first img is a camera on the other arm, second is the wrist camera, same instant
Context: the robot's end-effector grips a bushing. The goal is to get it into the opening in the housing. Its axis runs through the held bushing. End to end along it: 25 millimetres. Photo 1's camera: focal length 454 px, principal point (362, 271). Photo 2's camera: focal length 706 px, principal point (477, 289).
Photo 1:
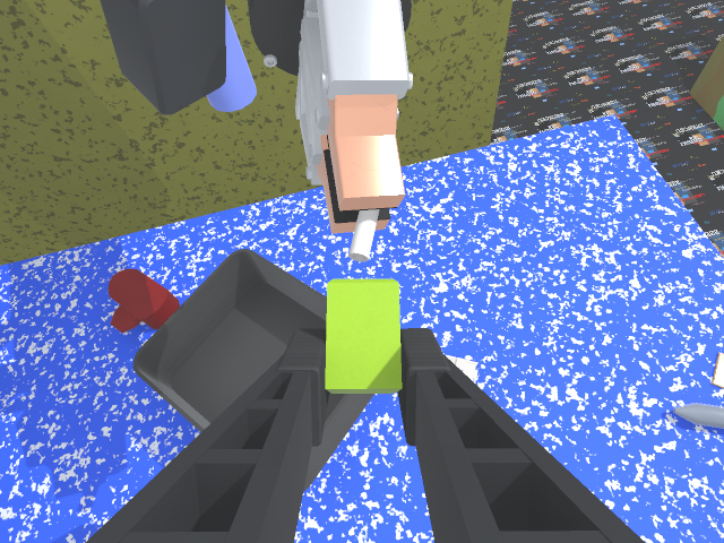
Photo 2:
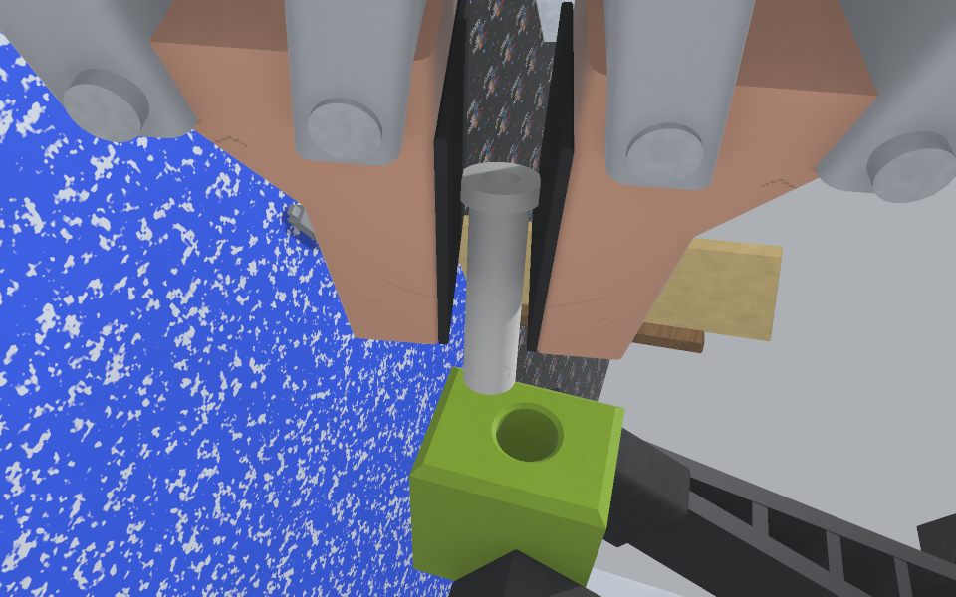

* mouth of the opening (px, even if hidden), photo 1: (365, 289)
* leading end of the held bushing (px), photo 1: (358, 257)
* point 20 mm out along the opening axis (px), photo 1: (364, 223)
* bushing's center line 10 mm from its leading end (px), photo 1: (365, 228)
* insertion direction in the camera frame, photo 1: [0.00, 0.95, -0.30]
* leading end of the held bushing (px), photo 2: (489, 377)
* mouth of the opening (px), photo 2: (527, 431)
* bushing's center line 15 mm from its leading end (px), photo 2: (495, 265)
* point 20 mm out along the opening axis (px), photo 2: (544, 325)
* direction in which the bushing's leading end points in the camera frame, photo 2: [-0.04, 0.85, 0.52]
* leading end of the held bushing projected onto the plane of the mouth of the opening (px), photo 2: (484, 433)
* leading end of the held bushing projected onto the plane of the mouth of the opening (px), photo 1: (358, 294)
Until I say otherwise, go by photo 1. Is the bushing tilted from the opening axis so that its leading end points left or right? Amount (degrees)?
12 degrees left
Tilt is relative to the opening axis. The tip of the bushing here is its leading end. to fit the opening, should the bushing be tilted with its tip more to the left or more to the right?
right
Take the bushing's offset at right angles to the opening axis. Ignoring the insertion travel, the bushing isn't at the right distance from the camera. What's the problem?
It's too far from the camera.
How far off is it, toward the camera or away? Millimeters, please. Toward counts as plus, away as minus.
-5.2 mm
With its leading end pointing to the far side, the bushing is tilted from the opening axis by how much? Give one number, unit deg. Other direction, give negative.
-4
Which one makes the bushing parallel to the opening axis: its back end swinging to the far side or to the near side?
near side
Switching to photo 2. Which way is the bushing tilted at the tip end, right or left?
Right
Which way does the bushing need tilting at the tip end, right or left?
Left
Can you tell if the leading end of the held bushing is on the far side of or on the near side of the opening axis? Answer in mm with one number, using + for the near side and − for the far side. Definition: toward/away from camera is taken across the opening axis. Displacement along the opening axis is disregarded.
1.2
